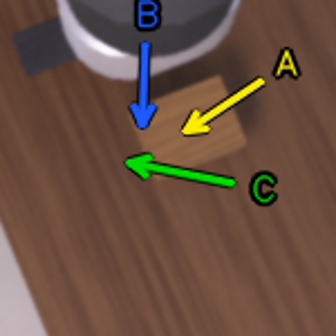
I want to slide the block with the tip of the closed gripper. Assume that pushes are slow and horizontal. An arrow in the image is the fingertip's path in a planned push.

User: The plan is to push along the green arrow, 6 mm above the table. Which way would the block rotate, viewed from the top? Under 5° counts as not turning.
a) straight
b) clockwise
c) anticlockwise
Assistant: b

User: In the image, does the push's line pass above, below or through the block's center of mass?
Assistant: Below it

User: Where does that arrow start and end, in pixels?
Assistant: From (231, 183) to (130, 162)
